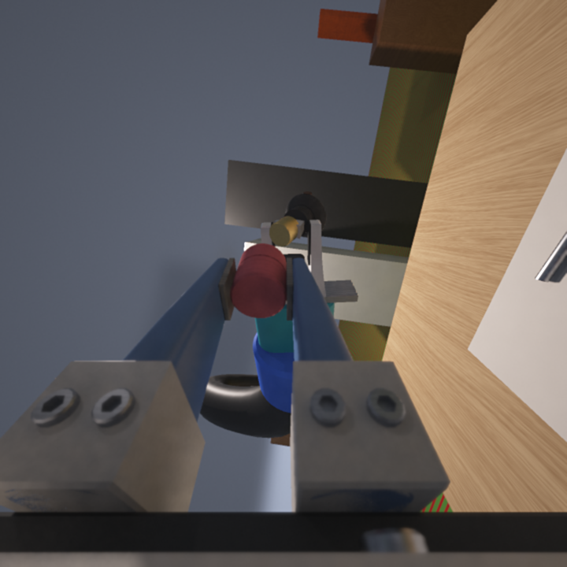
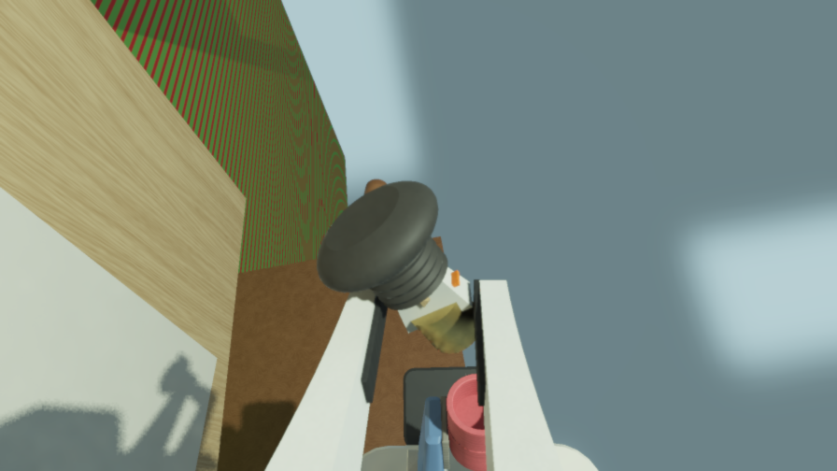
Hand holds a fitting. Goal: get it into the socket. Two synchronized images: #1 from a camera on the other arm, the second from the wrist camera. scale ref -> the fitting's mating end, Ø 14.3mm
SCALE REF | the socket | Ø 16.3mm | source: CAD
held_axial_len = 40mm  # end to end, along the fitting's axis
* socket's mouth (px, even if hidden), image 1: [263, 264]
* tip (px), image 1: [279, 235]
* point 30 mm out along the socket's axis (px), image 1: [267, 237]
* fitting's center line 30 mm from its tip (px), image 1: [302, 218]
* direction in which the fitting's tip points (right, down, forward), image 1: [-0.48, 0.51, -0.71]
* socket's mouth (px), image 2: [479, 402]
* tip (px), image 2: [458, 329]
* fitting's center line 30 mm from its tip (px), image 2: [389, 249]
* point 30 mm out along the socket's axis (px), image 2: [483, 339]
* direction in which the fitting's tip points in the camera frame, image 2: [0.54, 0.68, 0.50]
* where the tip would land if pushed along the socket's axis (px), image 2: [458, 405]
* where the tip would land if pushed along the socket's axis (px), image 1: [278, 266]

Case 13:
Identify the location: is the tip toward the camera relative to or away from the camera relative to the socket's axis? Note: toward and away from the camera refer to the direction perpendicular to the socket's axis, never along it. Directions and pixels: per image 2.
toward

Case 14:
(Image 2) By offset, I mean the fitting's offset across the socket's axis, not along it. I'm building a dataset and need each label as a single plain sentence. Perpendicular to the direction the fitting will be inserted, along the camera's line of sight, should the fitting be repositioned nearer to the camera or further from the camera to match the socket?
It should be repositioned further from the camera.

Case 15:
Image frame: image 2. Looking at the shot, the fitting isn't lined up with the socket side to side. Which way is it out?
Left

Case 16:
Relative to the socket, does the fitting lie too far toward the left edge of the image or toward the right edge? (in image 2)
It lies too far toward the left edge.

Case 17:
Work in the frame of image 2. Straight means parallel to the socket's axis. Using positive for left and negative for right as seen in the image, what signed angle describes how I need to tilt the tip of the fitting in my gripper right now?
28.9°

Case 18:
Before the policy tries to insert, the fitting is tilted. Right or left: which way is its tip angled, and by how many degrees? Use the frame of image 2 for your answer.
Right, 28.9 degrees
